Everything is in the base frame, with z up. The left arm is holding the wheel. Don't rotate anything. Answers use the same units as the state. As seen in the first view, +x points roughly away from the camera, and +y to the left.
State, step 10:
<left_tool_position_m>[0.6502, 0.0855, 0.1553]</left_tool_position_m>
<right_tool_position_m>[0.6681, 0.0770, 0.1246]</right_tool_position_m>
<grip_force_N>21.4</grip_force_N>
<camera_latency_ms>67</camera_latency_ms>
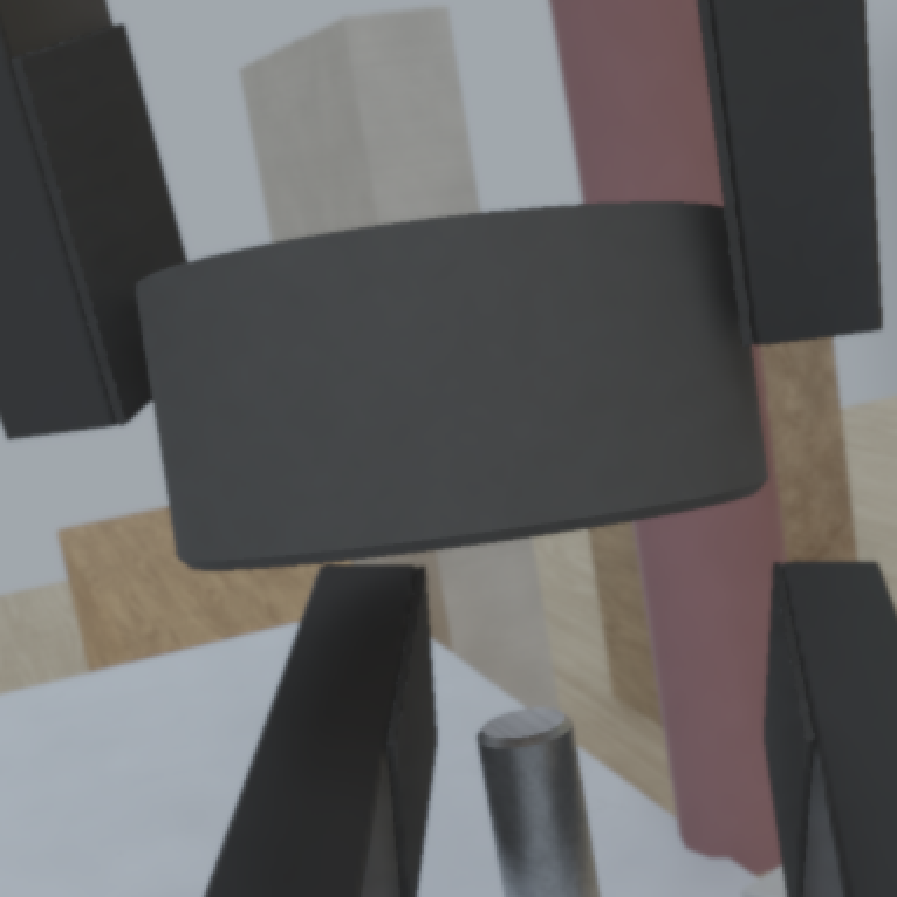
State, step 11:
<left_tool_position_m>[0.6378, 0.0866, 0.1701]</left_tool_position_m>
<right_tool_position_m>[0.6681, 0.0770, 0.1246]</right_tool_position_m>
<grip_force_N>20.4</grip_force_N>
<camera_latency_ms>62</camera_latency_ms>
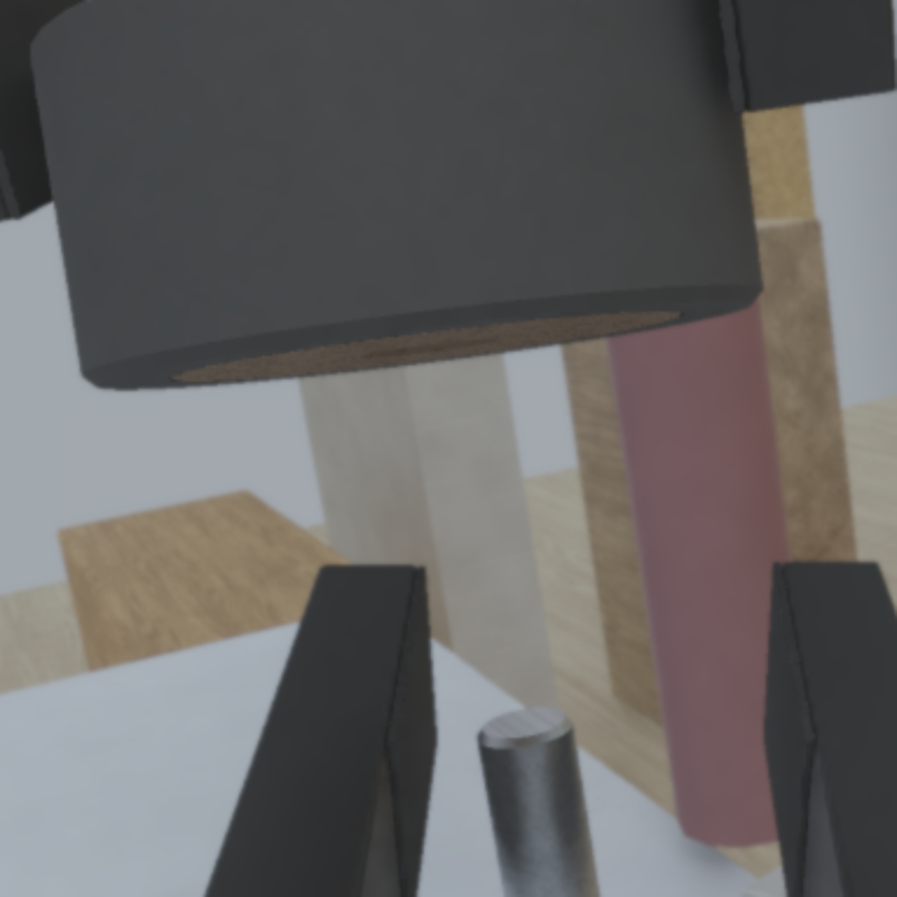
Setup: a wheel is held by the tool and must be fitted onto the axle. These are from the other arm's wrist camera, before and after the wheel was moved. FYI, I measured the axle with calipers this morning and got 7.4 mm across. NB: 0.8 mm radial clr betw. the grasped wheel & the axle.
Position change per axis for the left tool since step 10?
[-0.0124, 0.0011, 0.0148]
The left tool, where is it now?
[0.6378, 0.0866, 0.1701]
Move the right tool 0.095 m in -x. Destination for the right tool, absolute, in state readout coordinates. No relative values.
[0.5731, 0.0770, 0.1246]
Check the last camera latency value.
62 ms
